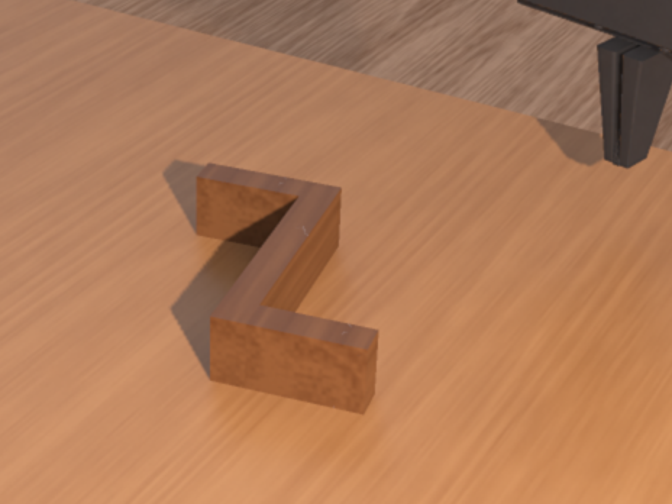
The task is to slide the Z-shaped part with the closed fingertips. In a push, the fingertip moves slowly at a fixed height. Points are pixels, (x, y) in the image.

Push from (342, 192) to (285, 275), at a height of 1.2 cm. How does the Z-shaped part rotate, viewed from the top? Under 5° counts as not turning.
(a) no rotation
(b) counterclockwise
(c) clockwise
a
